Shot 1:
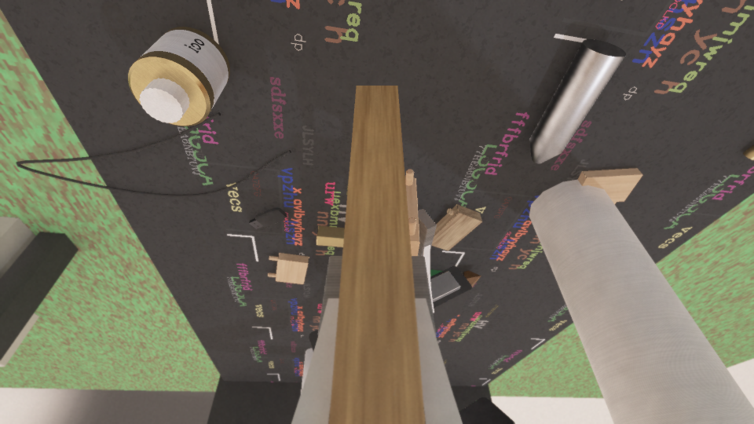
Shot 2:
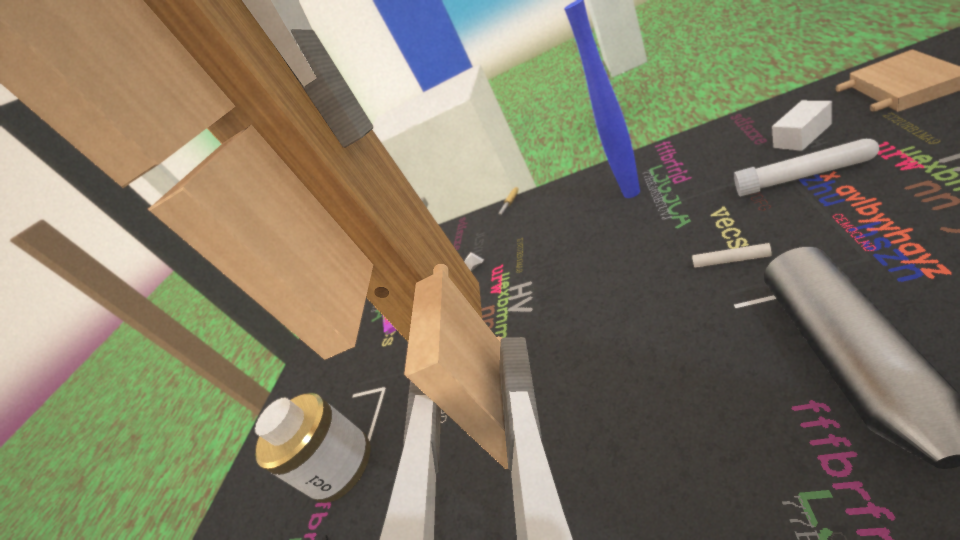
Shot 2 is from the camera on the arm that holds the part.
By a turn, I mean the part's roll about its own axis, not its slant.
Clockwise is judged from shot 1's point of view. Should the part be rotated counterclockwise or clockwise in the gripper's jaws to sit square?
Counterclockwise
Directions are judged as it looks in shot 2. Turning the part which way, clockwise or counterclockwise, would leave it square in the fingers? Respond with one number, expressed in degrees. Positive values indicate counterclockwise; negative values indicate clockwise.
-30
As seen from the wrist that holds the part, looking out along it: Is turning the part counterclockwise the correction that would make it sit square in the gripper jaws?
No
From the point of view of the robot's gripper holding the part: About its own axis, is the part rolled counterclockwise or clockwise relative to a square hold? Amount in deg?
Counterclockwise, 30°
